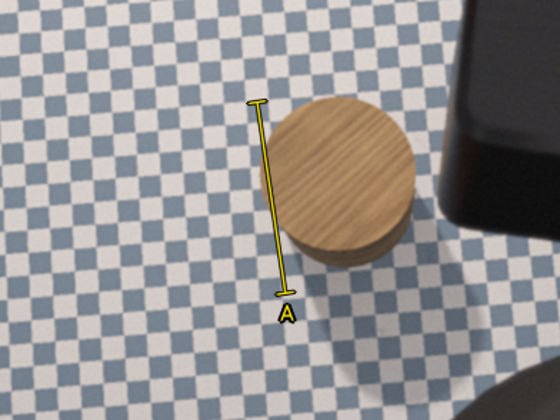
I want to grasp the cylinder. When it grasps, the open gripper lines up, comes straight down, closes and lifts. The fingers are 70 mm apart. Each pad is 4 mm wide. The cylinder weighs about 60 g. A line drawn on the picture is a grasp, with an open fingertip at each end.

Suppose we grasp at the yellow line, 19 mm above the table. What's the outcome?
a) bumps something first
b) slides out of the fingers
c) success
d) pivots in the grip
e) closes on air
b
